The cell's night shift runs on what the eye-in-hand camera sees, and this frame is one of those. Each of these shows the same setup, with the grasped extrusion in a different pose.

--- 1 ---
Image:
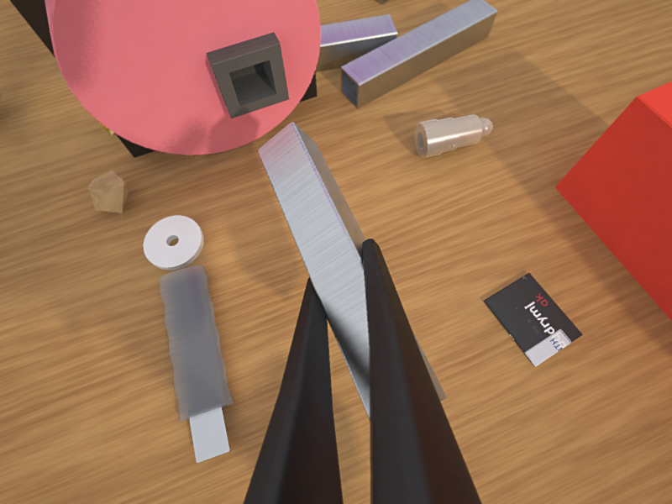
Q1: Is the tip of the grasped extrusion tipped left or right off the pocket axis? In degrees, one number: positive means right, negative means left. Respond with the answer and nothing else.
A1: 1
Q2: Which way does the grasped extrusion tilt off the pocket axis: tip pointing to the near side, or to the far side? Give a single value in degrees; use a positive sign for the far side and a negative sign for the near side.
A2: 2
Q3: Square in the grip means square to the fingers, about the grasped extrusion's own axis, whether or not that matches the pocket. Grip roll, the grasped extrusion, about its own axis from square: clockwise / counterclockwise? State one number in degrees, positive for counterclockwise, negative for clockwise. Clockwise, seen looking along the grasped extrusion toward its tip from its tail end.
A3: 0
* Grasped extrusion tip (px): (287, 147)
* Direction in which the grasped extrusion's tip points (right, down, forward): [-0.38, -0.83, 0.42]
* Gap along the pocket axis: 49 mm

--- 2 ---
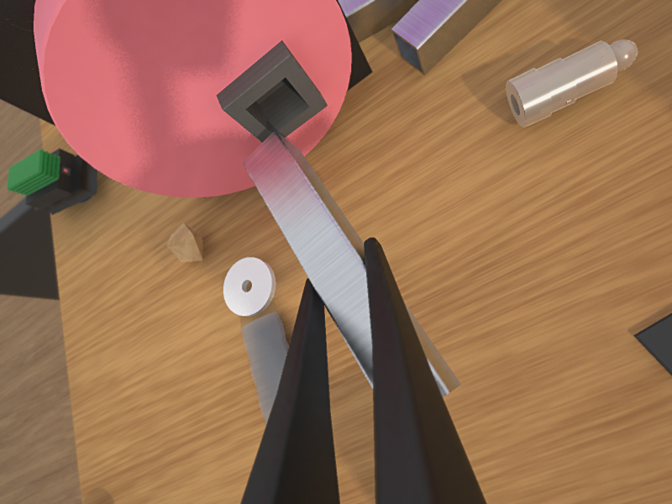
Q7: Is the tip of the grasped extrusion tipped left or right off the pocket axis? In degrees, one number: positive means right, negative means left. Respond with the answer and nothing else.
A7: -6
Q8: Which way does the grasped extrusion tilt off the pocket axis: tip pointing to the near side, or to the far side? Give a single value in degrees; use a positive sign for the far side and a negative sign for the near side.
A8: 3
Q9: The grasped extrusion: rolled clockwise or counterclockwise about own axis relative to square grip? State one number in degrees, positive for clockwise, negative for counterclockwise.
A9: 0
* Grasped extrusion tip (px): (272, 157)
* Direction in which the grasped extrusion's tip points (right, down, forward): [-0.48, -0.77, 0.42]
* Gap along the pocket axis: 11 mm

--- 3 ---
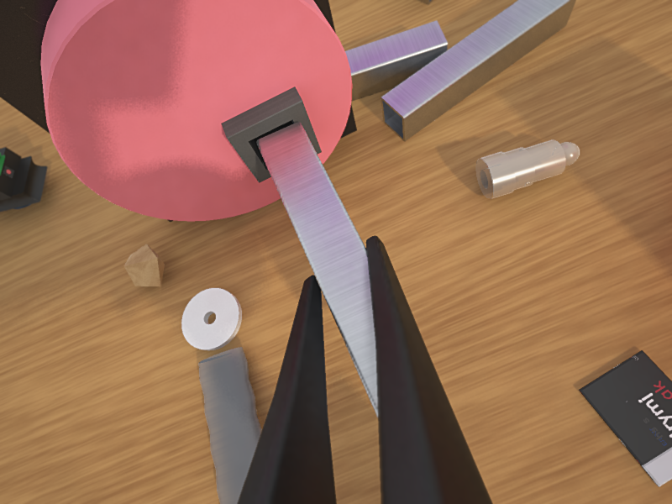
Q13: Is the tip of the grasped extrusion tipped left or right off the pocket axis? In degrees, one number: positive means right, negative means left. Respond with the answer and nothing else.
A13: -1
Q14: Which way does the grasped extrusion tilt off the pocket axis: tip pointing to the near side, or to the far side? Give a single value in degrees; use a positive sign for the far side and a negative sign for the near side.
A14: -2
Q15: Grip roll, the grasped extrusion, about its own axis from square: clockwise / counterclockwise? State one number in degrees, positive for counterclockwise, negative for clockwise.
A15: -22
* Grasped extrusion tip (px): (284, 146)
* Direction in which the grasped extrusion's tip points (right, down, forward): [-0.39, -0.83, 0.38]
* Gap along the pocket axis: 2 mm

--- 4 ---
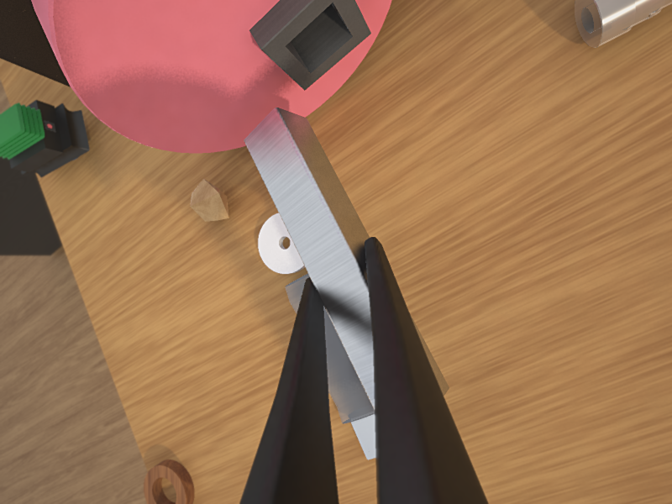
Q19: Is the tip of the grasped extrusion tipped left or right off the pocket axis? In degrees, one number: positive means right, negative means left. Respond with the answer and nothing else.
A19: 3
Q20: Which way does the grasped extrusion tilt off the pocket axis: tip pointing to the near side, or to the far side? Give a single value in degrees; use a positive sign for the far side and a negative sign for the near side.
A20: 0
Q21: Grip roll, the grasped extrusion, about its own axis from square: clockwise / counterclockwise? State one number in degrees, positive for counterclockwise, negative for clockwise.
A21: 12
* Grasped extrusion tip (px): (276, 129)
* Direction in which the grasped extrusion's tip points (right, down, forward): [-0.44, -0.88, 0.18]
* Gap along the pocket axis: 11 mm

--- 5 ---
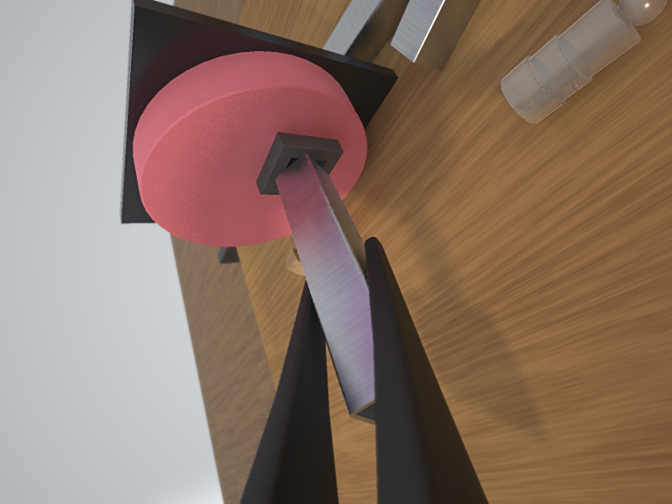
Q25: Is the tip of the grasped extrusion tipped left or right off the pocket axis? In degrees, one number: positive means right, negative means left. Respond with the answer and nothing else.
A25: 0
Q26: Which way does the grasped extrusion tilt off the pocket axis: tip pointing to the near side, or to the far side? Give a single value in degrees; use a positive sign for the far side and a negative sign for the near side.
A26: 20
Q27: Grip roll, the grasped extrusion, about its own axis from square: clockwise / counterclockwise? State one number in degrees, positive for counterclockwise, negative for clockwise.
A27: 1
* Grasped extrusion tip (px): (303, 178)
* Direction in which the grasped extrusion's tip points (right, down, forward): [-0.27, -0.66, 0.70]
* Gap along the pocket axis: 7 mm

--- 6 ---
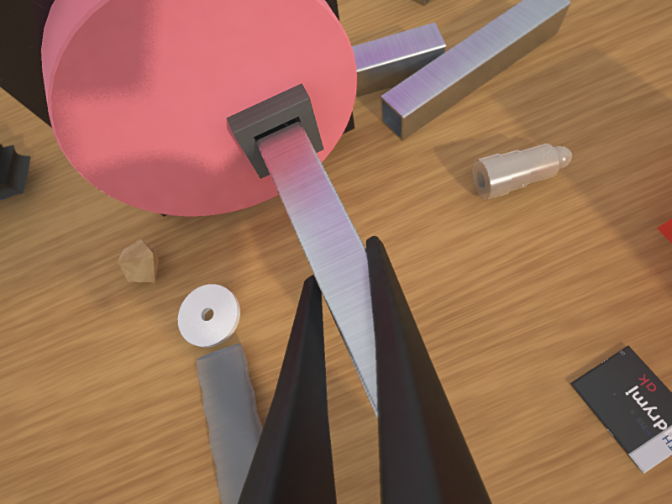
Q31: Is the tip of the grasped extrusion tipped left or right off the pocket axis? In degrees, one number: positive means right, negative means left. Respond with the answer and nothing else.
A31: 0
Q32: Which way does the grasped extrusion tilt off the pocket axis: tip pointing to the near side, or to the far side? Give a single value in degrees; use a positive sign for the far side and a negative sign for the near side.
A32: 0
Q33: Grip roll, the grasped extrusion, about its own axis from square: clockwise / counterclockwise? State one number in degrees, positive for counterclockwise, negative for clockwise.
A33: -21
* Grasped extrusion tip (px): (284, 146)
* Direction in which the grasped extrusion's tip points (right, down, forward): [-0.39, -0.84, 0.38]
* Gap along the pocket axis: 2 mm
